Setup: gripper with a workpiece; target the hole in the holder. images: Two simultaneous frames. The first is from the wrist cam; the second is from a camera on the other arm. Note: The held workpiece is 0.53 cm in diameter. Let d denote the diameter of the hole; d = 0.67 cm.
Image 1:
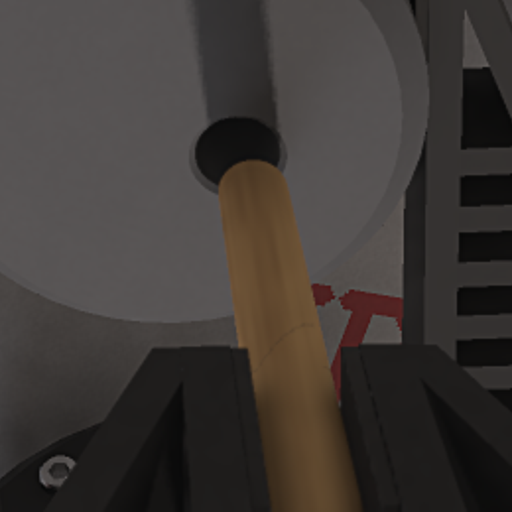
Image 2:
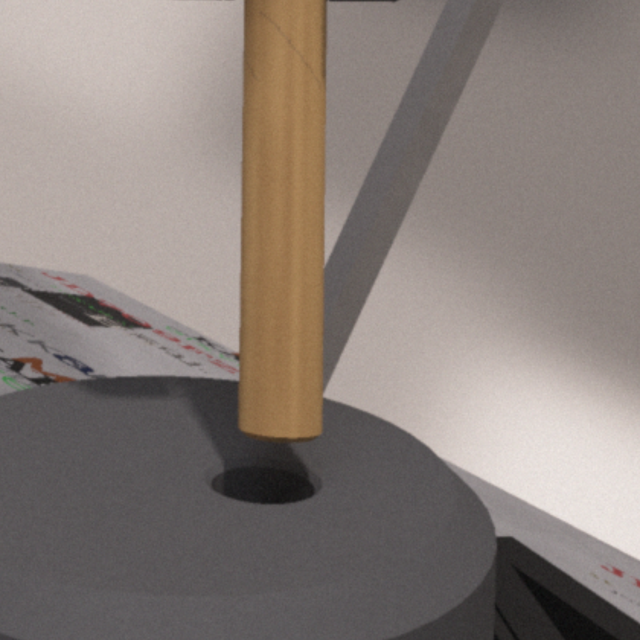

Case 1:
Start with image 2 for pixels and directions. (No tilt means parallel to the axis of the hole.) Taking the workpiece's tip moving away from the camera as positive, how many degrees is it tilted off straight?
-9.3°
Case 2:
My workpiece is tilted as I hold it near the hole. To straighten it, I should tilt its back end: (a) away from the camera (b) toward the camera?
b
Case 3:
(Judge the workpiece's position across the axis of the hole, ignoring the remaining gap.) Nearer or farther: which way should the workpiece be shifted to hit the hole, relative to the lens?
Farther
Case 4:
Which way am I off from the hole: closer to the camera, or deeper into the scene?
Closer to the camera.
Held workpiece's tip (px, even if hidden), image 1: (252, 190)
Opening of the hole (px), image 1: (237, 156)
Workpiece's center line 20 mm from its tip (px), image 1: (278, 332)
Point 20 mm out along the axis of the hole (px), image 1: (252, 331)
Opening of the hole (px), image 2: (262, 479)
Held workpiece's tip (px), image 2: (279, 435)
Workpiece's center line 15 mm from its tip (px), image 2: (282, 201)
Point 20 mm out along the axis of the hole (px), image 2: (265, 177)
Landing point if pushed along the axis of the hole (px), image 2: (279, 484)
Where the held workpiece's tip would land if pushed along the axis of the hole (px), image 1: (250, 165)
